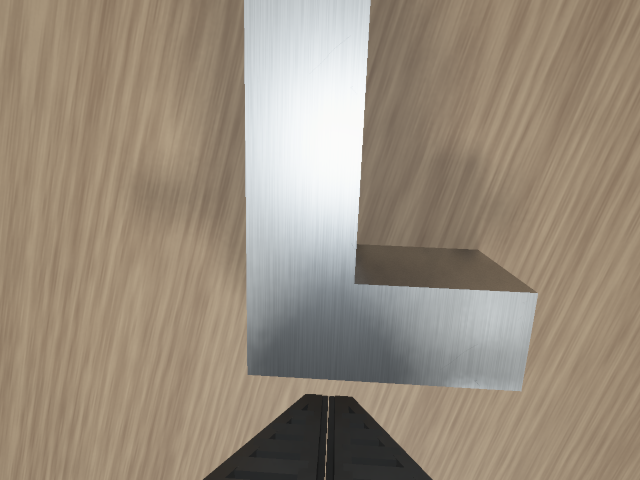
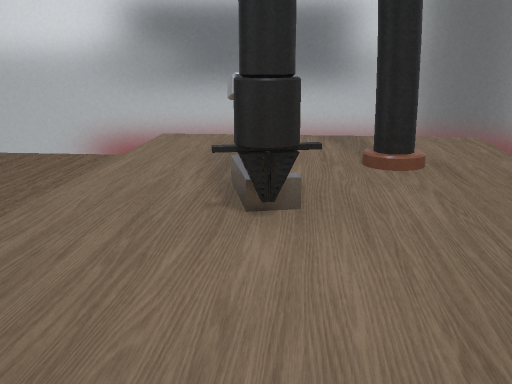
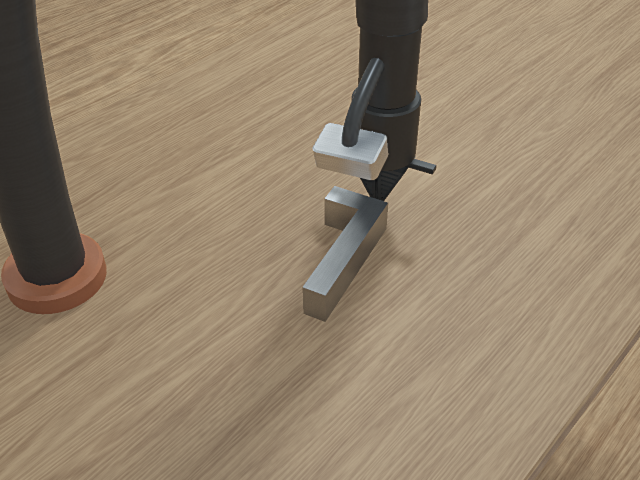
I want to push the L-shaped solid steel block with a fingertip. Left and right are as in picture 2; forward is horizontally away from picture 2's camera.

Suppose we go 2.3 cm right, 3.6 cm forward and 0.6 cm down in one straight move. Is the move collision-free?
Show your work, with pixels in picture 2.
Path of the gripper's tip: (266, 200) to (288, 196)
Height above the table: 1.8 cm to 1.2 cm
After 1.6 cm, a finger hits the L-shaped solid steel block at (260, 178).
Answer: No.
